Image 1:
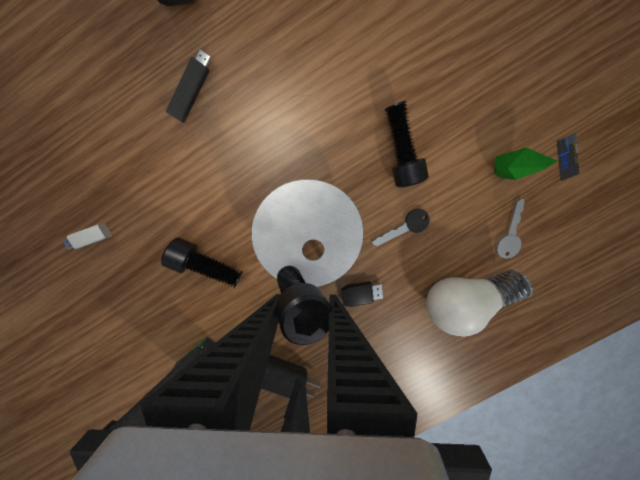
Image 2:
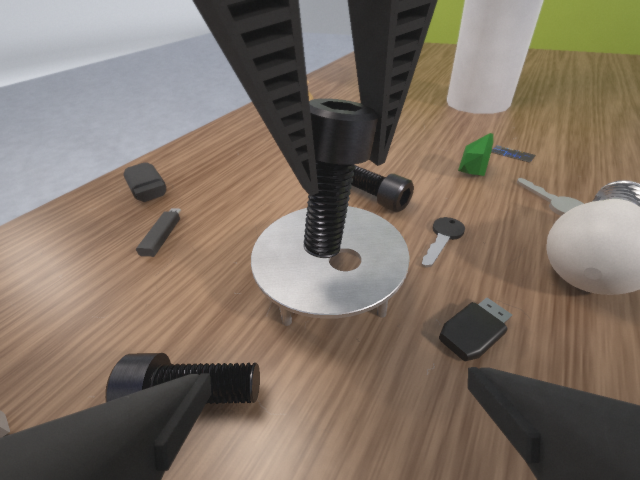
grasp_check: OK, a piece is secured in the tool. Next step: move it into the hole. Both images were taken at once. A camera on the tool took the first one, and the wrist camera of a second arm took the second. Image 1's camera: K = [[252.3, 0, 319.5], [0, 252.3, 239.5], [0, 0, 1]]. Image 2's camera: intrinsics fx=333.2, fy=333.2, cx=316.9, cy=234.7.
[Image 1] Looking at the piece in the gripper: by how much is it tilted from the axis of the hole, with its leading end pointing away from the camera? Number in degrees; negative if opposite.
2.8
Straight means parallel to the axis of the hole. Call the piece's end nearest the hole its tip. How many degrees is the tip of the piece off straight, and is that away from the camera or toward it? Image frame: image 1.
2.8°, away from the camera
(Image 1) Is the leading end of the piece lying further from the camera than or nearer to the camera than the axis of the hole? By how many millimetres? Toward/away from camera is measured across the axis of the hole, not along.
10 mm further
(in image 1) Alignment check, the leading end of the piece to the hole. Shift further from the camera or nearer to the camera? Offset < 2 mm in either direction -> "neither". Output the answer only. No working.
nearer
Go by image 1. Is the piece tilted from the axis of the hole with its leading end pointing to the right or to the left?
left
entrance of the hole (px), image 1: (313, 250)
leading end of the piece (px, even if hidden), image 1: (288, 276)
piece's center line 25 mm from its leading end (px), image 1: (295, 292)
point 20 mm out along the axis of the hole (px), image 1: (314, 259)
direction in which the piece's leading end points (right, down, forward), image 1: [-0.27, -0.22, 0.94]
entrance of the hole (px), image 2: (345, 259)
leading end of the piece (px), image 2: (321, 247)
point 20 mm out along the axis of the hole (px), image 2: (345, 228)
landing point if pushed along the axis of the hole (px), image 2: (323, 285)
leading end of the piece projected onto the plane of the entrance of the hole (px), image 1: (290, 263)
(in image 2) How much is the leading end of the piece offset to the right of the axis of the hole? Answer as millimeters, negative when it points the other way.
-11
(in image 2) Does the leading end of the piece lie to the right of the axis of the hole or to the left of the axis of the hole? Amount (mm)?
11 mm left
